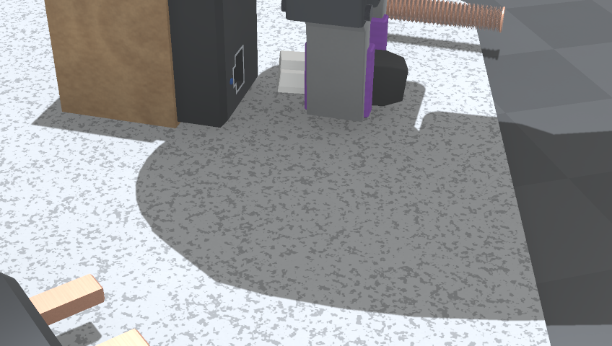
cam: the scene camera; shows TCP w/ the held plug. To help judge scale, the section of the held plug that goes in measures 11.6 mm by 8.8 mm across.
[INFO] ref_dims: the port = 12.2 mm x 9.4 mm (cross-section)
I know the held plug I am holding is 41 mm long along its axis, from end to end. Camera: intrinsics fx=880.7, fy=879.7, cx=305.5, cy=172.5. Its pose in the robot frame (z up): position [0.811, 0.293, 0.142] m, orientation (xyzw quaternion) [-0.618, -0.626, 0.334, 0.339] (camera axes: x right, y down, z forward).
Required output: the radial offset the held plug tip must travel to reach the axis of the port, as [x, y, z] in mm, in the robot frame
[3.4, -0.9, 0.7]
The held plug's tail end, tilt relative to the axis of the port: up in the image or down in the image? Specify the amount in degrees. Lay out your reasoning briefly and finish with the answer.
Leading end at (278, 71)
30 mm back along its center line: (371, 77)
If it were straight, that would be at (371, 83)
The difference has a component of 6.1 px up in the image
At about 3.15 px/mm, that's 6.1 / 3.15 = 1.9 mm
Its tail end leans asin(1.9 / 30) = 4° that way, so its leading end points down in the image
=> Up, 4°
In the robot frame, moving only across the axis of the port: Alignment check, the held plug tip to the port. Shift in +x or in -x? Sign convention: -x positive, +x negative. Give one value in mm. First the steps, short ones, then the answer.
Move down in the image ≈ 1.0 mm, along [0.45, -0.11, -0.89]
Move away from the camera ≈ -3.4 mm, along [-0.86, 0.22, -0.46]
x: 1.0 × 0.45 + -3.4 × -0.86 = 3.4 mm
=> -3.4
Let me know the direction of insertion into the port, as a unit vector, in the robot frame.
[-0.25, -0.97, 0.00]
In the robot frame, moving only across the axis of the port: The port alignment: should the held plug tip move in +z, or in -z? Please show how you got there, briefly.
Move down in the image ≈ 1.0 mm, along [0.45, -0.11, -0.89]
Move away from the camera ≈ -3.4 mm, along [-0.86, 0.22, -0.46]
z: 1.0 × -0.89 + -3.4 × -0.46 = 0.7 mm
=> +z
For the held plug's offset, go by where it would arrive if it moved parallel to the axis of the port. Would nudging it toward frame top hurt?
Yes
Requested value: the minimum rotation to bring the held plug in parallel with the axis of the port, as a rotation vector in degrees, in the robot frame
[5, -1, -19]
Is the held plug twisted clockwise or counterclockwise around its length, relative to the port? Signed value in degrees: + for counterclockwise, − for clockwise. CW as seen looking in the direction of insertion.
0
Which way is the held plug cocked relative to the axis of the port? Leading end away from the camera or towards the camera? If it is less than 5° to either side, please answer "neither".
Towards
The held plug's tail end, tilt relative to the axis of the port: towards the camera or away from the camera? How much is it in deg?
Away, 19°
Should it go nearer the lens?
Yes
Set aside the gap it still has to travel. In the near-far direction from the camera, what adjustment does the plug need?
Move it nearer the camera.
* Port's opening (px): (239, 69)
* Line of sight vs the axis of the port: 73°
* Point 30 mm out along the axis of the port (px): (331, 81)
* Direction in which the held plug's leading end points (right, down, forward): [-0.99, -0.05, -0.12]
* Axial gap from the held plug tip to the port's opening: 12.1 mm
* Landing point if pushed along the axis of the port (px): (243, 66)
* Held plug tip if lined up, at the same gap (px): (275, 74)
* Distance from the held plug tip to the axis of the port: 3.6 mm
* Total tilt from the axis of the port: 20°
